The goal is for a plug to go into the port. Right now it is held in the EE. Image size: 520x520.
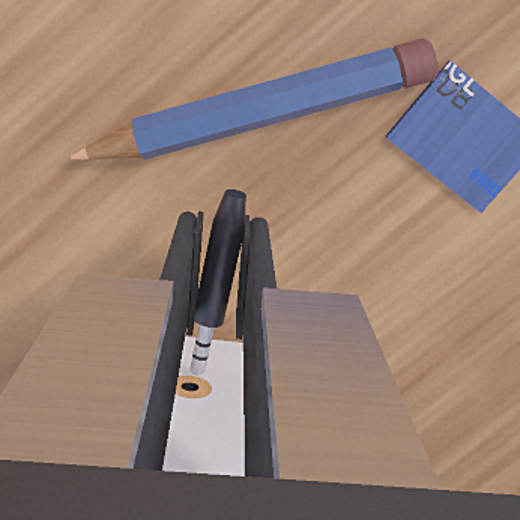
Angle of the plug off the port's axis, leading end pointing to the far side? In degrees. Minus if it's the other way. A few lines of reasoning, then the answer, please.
If it were straight, the plug would be seen about 62° from end-on
It's seen about 57° from end-on
Its tail end leans 62 - 57 = 5° to the near side, so its leading end points to the far side
=> 5

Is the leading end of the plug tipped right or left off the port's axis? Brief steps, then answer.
Leading end at [196, 372]
30 mm back along its center line: [222, 255]
If it were straight, that would be at [213, 249]
The difference has a component of 9.3 px right
At about 4.58 px/mm, that's 9.3 / 4.58 = 2.0 mm
Its tail end leans asin(2.0 / 30) = 4° that way, so its leading end points left
=> Left

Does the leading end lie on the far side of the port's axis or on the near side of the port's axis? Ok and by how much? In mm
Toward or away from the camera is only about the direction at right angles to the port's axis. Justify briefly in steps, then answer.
Leading end at [196, 372], port at [190, 386]
Gap along the axis ≈ 2.4 mm
Pushed straight in, it lands at [195, 381]
Its miss has a component of 6.2 px to the far side
Scale that way ≈ 2.21 px/mm
Offset = 6.2 / 2.21 = 2.8 mm
=> Far side, 2.8 mm
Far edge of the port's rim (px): [190, 382]
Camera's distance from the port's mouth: 19.3 cm
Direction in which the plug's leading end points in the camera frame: [-0.20, 0.92, 0.32]
